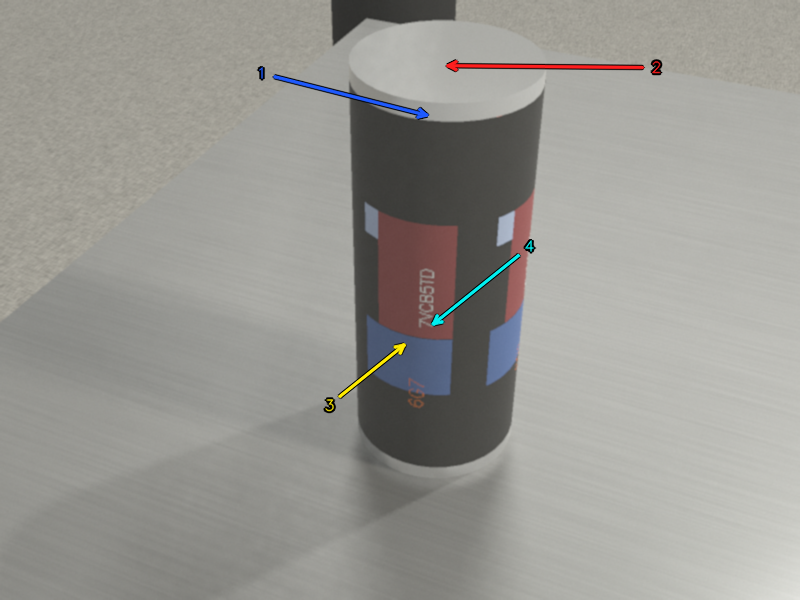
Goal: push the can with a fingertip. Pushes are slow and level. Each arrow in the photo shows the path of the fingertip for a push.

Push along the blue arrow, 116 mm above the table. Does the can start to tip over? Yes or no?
Yes
